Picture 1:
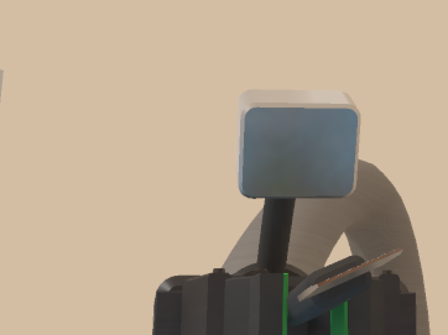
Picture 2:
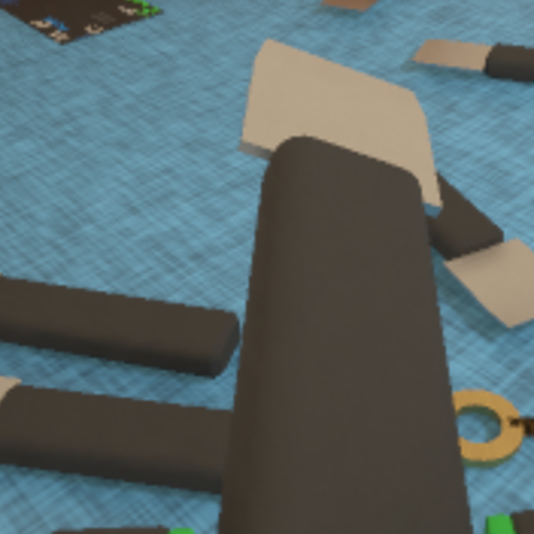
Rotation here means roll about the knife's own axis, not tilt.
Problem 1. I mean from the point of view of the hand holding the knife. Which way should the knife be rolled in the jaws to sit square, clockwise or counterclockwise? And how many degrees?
counterclockwise, 23.5 degrees

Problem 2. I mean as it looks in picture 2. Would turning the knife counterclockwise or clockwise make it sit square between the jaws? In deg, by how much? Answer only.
counterclockwise, 23.5 degrees
